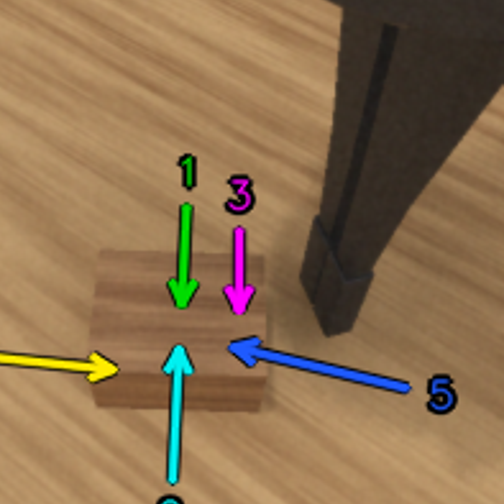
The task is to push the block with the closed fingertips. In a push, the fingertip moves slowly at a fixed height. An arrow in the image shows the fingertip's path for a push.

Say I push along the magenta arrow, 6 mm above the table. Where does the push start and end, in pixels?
From (239, 230) to (239, 309)

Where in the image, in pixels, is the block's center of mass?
(179, 331)

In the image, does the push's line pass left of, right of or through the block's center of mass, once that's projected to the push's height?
Right of it

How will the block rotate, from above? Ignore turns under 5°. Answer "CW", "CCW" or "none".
CW
